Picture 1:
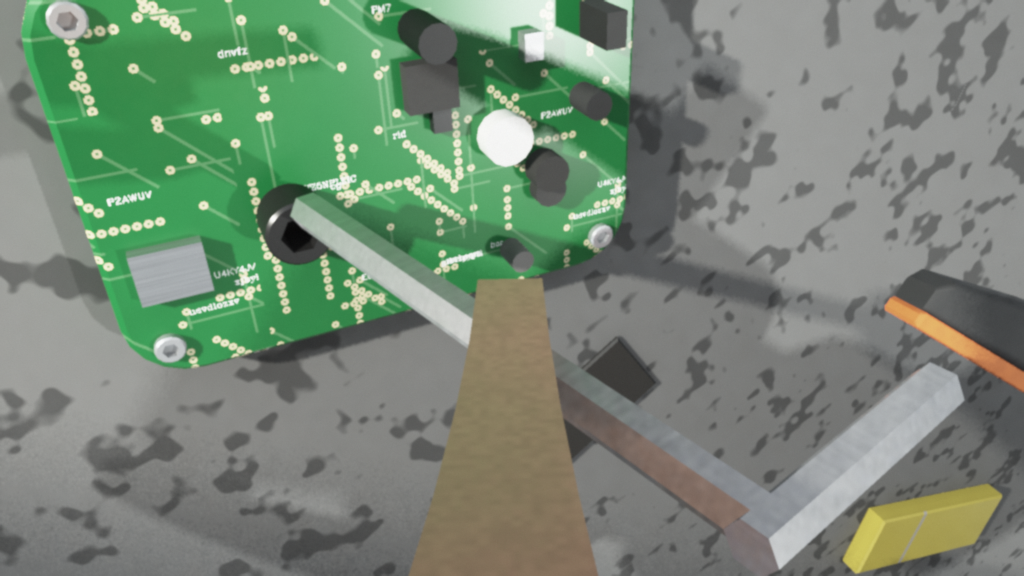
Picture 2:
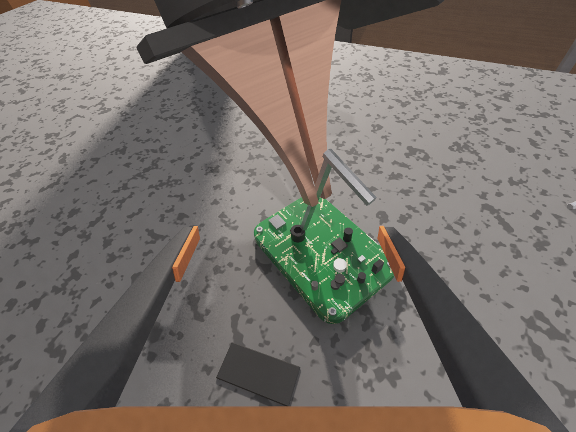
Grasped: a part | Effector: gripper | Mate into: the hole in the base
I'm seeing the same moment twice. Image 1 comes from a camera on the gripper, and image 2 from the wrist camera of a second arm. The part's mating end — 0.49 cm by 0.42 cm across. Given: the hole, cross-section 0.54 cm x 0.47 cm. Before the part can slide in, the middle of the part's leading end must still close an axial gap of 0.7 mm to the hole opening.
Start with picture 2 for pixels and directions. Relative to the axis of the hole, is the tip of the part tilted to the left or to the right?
left
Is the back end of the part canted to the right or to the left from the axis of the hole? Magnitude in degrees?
9 deg right
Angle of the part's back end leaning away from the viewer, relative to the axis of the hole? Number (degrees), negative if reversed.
-13
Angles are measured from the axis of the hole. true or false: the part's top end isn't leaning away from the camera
true
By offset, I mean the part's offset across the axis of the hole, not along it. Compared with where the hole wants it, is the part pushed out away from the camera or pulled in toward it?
Pushed out
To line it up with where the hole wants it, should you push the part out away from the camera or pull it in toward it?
Pull in
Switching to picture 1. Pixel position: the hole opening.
x=301, y=235
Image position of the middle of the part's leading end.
x=306, y=209
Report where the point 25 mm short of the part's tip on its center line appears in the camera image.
x=415, y=284
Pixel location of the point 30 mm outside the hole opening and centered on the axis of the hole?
x=364, y=357
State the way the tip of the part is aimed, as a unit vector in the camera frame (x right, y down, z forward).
[-0.64, -0.40, 0.65]
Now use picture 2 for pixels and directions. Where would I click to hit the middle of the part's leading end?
x=303, y=227
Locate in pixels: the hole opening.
x=297, y=230
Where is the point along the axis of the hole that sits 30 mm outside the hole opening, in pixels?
x=296, y=197
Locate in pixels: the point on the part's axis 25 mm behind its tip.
x=310, y=208
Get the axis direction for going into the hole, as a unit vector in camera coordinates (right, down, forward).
[0.05, 0.62, 0.78]
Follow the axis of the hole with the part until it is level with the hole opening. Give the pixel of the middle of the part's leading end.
x=303, y=228
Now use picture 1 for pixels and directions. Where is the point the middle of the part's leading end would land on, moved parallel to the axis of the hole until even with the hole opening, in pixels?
x=305, y=206
